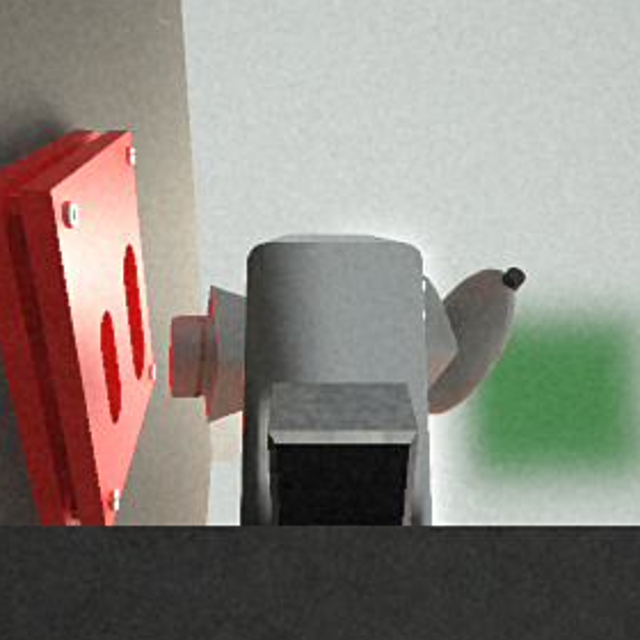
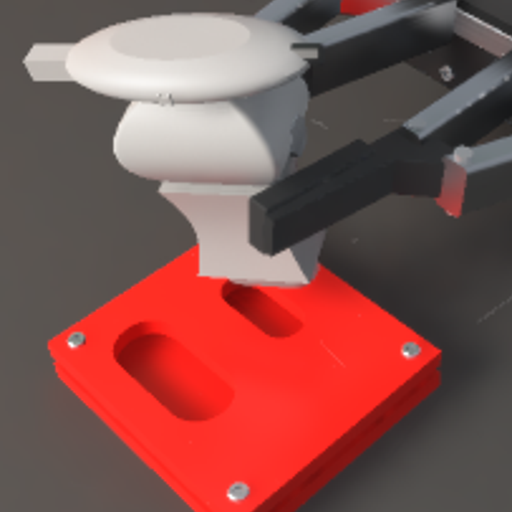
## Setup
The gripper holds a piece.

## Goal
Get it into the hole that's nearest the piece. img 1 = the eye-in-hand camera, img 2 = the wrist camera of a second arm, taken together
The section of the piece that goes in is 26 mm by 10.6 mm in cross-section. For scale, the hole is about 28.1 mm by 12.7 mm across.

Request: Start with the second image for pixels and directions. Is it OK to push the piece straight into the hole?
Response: No. Swing the piece's back end 11 degrees right and 3 degrees farther from the camera, pivoting on its tip. Roll it 31 degrees clockwise, as seen from its back end. Shift the piece 4 mm left and 1 mm farther from the camera. Then push it straight in.
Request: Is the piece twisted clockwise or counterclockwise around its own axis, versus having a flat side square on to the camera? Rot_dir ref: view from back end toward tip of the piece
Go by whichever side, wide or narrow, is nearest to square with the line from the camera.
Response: Clockwise
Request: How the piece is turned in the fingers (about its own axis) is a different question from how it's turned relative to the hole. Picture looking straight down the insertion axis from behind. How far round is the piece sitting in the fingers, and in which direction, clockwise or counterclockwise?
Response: 31° counterclockwise
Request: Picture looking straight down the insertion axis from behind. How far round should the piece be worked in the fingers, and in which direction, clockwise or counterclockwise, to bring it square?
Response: 31° clockwise
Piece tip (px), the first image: [171, 359]
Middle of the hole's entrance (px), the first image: [111, 368]
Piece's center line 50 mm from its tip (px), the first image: [376, 351]
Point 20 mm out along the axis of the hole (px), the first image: [200, 367]
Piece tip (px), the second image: [272, 270]
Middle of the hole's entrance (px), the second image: [262, 304]
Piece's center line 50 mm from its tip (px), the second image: [216, 131]
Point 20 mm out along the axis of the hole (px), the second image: [256, 251]
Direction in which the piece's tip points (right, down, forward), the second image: [0.19, 0.69, 0.70]
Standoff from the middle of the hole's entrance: 14 mm
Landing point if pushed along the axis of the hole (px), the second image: [276, 307]
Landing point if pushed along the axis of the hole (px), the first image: [107, 360]
